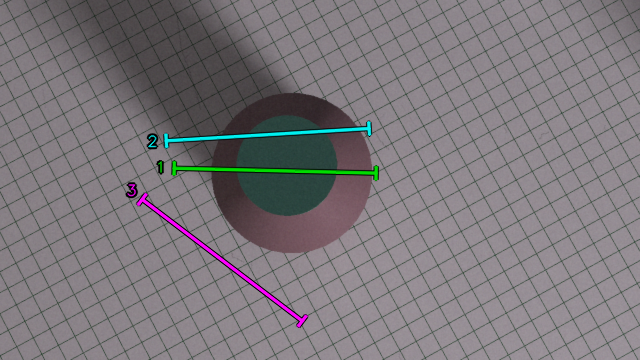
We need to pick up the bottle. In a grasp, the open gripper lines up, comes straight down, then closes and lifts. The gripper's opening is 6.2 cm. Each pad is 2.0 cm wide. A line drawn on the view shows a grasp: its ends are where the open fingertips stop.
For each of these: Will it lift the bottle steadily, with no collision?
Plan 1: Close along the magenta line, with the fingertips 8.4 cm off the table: No.
